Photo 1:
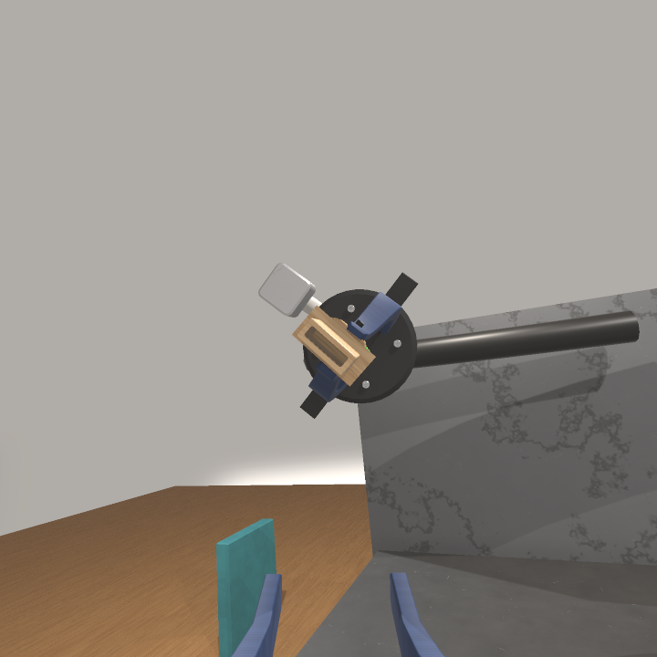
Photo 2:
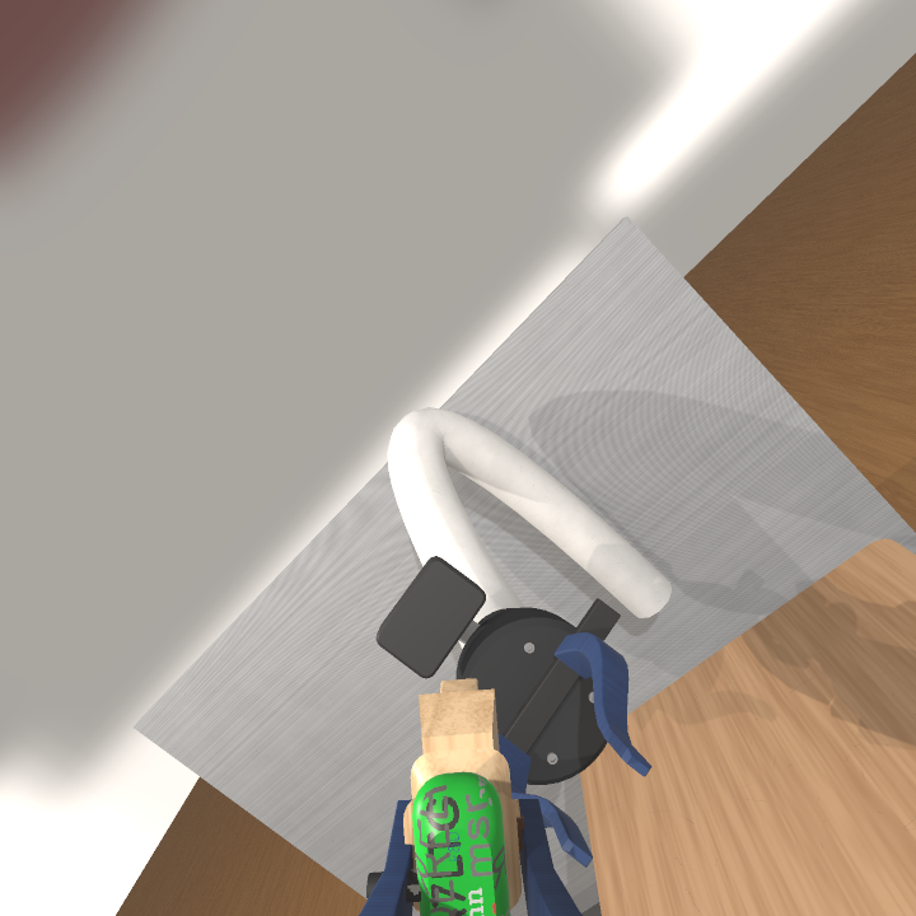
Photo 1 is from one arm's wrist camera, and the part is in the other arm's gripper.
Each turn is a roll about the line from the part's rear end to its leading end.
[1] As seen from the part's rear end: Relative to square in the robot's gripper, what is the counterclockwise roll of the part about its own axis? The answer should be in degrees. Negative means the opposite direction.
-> +4
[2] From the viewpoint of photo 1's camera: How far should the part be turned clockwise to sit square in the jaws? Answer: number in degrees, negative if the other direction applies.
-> -4
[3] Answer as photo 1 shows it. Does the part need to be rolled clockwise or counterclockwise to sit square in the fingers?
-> Counterclockwise
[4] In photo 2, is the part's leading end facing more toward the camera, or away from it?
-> Away
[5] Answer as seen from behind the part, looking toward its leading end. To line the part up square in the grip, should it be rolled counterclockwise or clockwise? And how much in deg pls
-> Clockwise, 4 deg
